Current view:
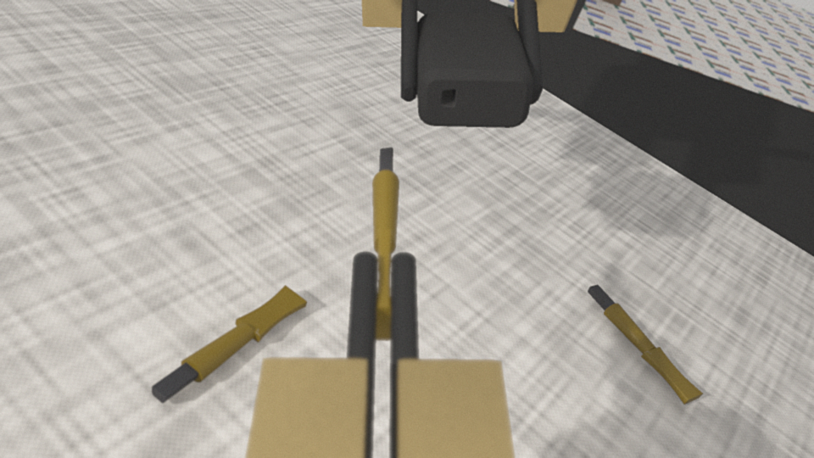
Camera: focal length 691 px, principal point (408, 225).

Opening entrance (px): (448, 98)
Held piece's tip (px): (386, 155)
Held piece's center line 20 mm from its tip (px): (385, 214)
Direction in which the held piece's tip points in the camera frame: [-0.01, -0.66, 0.75]
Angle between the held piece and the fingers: 0°
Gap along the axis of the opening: 25 mm
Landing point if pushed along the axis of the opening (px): (387, 96)
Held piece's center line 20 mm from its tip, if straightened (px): (385, 214)

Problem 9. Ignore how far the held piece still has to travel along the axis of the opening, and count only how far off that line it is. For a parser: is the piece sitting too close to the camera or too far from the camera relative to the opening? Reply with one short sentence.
It is too close to the camera.

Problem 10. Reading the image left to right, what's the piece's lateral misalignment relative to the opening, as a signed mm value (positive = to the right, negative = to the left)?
-15 mm

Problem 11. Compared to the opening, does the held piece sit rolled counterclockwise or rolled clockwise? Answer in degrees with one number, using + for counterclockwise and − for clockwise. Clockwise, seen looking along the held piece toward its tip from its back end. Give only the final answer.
0

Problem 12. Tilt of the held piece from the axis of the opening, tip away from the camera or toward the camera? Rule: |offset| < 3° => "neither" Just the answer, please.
neither
